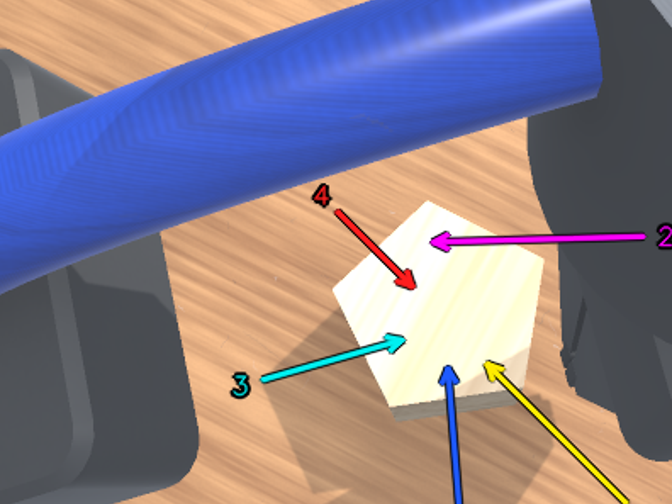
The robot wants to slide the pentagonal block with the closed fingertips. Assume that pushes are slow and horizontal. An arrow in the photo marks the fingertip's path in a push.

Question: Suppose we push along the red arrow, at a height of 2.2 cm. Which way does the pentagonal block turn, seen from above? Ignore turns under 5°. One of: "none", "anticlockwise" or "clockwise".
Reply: none
